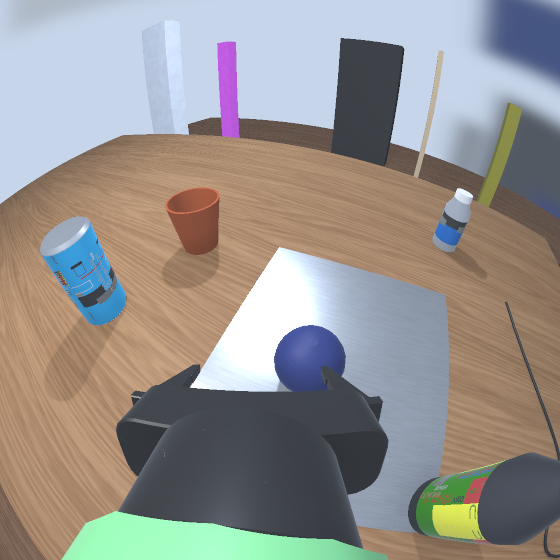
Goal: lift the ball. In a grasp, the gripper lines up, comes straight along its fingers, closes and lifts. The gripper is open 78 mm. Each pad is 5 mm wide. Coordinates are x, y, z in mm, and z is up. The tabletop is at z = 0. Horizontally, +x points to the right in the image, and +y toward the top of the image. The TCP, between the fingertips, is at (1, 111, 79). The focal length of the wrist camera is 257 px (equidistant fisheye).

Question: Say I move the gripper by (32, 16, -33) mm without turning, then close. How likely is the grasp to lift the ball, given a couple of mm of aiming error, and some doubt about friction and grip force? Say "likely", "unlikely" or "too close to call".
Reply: unlikely

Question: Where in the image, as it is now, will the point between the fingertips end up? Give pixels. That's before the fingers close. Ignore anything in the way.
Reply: (303, 369)

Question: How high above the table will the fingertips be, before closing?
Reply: 46 mm

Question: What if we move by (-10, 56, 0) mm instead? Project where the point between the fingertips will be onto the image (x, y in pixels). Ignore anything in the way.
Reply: (249, 302)

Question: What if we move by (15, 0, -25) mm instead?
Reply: (282, 384)

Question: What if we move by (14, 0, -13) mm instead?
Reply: (281, 378)

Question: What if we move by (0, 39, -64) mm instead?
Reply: (265, 361)

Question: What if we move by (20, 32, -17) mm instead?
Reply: (289, 341)

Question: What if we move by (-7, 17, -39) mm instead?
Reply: (254, 370)

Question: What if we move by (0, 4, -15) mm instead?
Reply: (261, 373)
